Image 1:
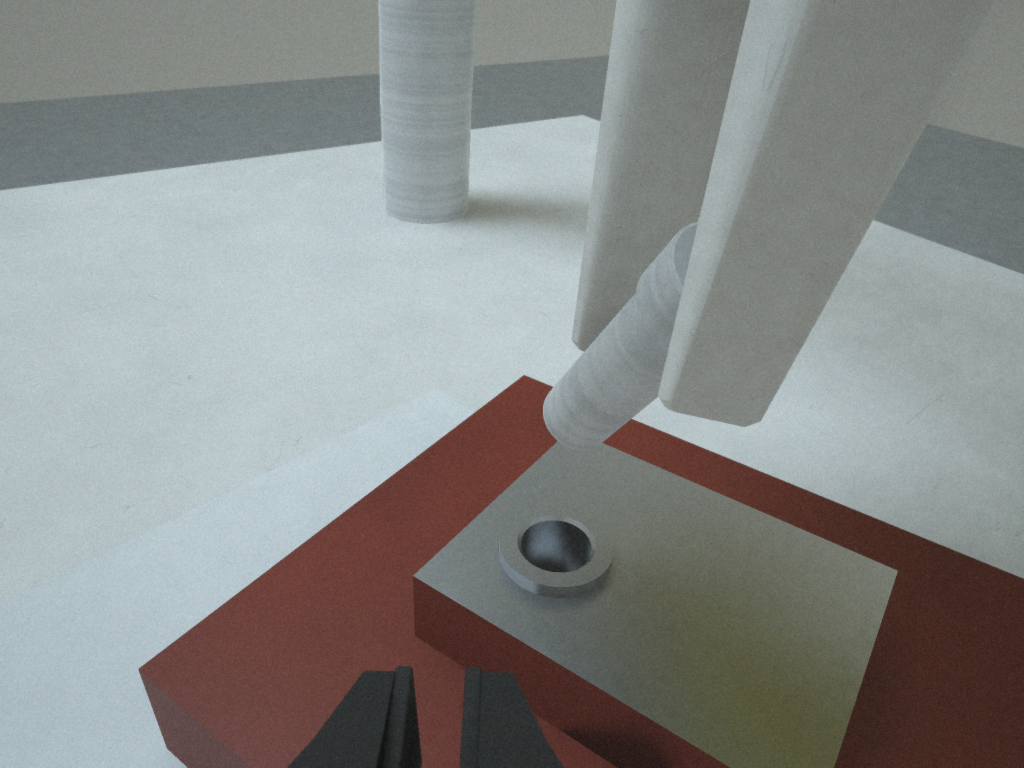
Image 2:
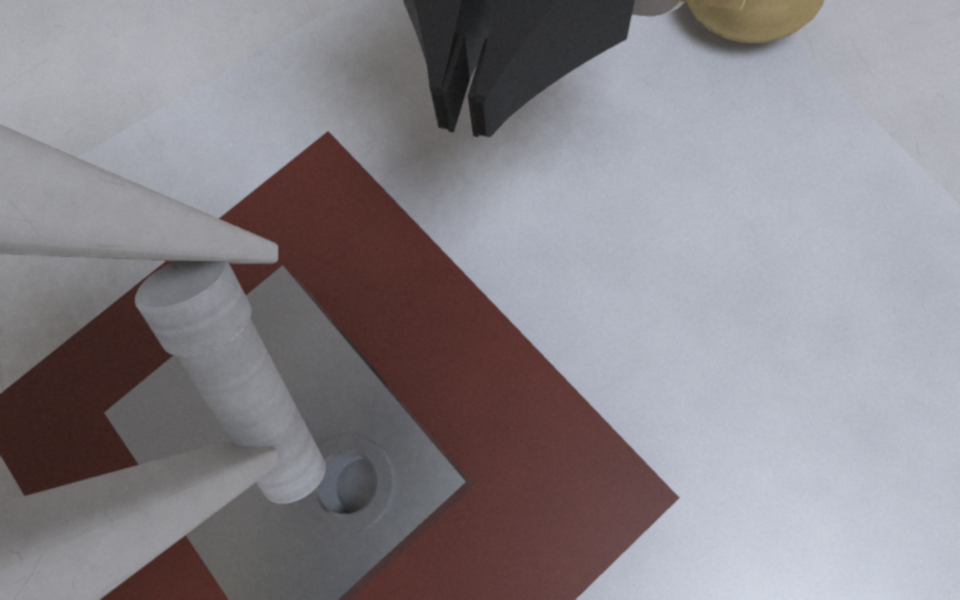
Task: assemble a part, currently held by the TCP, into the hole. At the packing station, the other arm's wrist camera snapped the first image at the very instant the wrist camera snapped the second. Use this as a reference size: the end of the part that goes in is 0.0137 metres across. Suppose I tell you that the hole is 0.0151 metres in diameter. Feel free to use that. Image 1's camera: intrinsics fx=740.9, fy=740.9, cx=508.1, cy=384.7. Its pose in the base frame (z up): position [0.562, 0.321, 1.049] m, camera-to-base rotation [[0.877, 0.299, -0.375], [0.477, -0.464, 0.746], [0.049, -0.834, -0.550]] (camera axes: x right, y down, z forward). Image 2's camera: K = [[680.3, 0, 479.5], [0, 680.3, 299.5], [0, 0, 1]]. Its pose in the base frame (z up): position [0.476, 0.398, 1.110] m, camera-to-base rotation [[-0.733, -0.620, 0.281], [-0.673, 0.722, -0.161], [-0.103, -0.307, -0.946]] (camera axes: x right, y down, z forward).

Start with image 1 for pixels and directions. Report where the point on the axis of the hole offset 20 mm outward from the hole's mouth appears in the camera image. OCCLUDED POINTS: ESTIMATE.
(565, 469)
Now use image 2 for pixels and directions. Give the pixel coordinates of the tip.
(294, 475)
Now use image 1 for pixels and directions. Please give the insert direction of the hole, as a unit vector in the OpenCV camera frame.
[-0.05, 0.83, 0.55]
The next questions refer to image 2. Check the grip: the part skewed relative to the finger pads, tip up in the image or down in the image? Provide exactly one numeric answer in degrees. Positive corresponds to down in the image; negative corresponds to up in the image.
53
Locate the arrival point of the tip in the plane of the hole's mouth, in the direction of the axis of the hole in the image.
(340, 483)
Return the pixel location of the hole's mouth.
(345, 483)
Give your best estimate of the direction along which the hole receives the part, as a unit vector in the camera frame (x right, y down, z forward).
[0.10, 0.31, 0.95]
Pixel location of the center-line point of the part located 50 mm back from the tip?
(185, 287)
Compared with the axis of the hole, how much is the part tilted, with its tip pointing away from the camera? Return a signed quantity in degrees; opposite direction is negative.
-14
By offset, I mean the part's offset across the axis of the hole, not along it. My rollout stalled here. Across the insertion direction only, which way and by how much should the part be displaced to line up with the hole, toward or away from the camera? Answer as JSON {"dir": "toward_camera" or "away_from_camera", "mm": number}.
{"dir": "toward_camera", "mm": 1.2}
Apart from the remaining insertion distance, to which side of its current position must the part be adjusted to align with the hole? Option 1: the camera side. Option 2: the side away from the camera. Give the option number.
1
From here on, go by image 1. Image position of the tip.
(577, 415)
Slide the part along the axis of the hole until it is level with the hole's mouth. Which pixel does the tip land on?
(561, 541)
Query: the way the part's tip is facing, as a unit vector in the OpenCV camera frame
[-0.29, 0.39, 0.87]
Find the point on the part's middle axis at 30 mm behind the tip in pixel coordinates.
(649, 345)
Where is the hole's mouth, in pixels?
(556, 542)
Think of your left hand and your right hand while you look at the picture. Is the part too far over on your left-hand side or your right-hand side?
It's too far over on the right-hand side.
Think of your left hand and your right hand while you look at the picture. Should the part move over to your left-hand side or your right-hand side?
It should move over to the left-hand side.
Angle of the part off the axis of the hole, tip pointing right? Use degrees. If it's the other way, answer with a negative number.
-18
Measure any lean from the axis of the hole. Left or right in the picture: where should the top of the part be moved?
Left
